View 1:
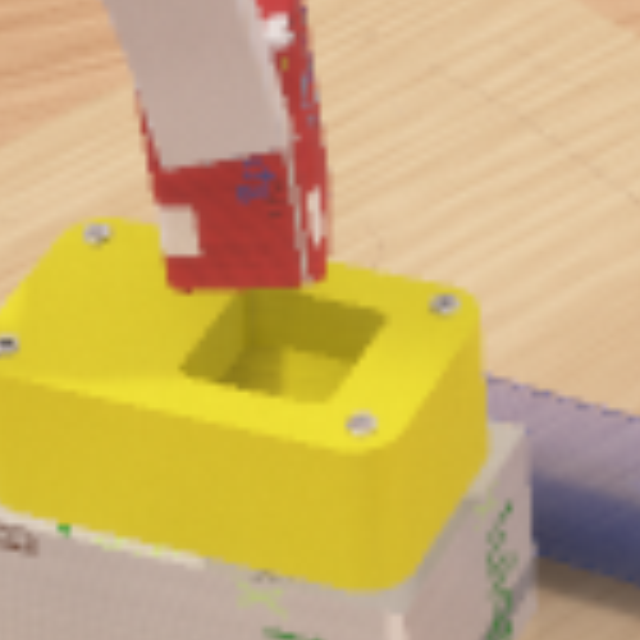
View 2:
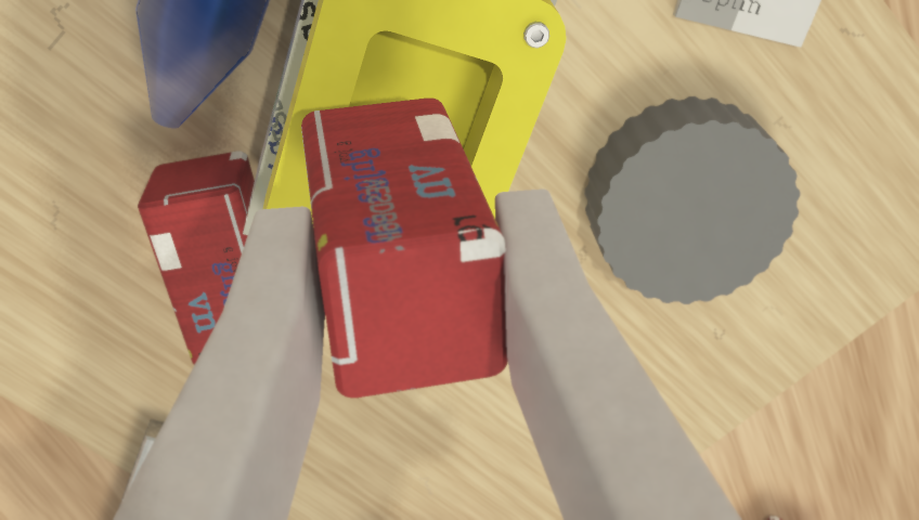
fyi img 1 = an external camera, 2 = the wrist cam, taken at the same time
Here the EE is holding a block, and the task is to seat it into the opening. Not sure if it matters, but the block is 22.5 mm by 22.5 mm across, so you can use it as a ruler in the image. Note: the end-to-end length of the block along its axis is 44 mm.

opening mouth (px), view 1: (283, 343)
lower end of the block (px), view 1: (250, 241)
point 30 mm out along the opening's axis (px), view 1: (267, 169)
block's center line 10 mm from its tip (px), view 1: (242, 187)
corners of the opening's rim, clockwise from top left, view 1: (243, 281), (393, 312), (325, 408), (173, 375)
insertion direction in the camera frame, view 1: [0.06, 0.82, 0.57]
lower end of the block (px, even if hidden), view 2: (378, 167)
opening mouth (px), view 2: (420, 111)
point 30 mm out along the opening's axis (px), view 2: (431, 186)
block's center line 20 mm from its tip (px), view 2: (394, 226)
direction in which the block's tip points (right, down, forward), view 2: [-0.19, -0.50, 0.84]
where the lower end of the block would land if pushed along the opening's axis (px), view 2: (377, 137)
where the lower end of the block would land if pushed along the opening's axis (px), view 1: (258, 312)
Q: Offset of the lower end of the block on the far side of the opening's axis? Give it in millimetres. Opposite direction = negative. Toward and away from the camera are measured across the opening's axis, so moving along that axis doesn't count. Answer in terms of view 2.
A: 4.1
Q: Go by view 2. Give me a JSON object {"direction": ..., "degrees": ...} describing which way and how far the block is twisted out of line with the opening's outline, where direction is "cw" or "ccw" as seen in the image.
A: {"direction": "ccw", "degrees": 21.8}
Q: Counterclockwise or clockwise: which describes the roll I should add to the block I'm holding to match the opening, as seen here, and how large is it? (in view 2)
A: Clockwise, 21.8°.
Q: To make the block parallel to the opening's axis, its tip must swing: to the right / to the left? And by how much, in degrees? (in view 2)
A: 5.5° right
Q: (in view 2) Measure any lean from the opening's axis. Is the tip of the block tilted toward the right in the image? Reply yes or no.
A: no
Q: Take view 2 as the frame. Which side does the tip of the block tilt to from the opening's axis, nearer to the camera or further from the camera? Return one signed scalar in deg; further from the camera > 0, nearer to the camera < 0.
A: -1.8
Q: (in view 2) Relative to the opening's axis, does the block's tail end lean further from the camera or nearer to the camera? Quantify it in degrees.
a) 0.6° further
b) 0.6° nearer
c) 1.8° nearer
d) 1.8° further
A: d
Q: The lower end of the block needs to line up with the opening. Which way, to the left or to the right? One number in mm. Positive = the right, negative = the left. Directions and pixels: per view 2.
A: 7.7
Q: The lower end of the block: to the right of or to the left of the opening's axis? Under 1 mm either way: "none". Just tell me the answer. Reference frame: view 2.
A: left
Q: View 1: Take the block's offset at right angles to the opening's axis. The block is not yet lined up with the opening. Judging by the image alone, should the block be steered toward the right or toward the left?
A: Toward the right
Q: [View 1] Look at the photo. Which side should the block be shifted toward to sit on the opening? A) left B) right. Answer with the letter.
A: B
